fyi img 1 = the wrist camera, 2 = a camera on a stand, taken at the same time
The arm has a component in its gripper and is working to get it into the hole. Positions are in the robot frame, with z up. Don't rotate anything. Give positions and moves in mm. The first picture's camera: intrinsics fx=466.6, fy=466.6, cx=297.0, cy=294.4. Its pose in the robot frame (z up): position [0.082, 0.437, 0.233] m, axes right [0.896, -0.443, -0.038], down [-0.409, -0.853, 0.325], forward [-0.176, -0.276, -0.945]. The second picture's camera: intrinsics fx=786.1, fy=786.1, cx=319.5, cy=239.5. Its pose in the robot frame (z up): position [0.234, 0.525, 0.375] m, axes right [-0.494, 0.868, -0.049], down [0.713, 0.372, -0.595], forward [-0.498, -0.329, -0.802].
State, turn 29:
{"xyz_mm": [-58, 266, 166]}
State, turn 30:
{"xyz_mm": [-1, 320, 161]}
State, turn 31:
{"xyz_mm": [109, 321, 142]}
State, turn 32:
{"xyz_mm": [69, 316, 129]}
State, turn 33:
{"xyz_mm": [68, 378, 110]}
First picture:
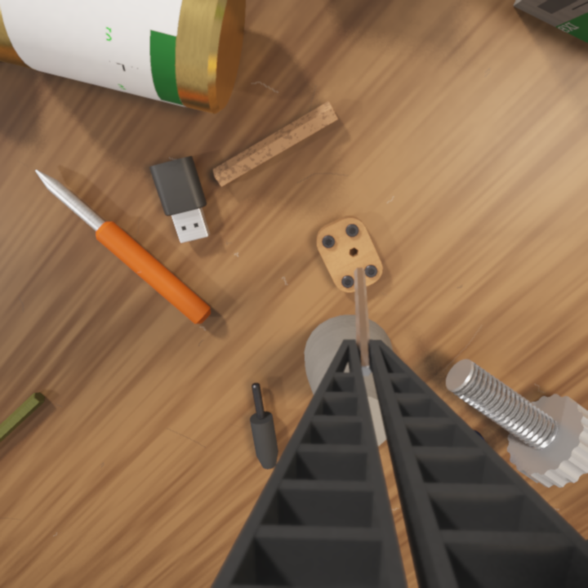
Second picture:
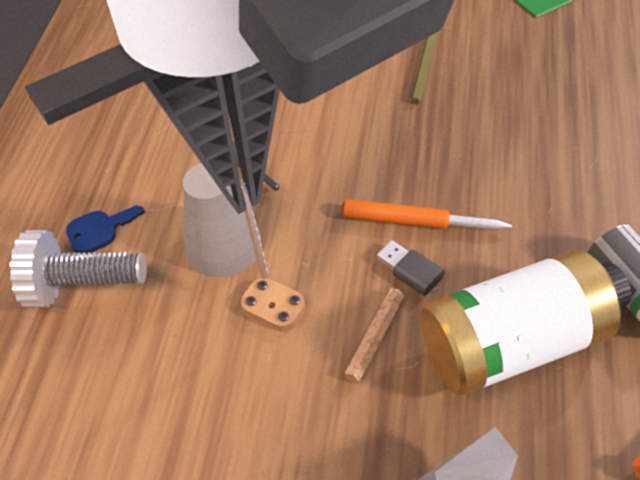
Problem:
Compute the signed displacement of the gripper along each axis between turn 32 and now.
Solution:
[-1, 62, -19]
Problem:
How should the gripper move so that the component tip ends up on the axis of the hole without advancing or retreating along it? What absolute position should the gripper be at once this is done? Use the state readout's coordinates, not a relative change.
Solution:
[68, 379, 110]
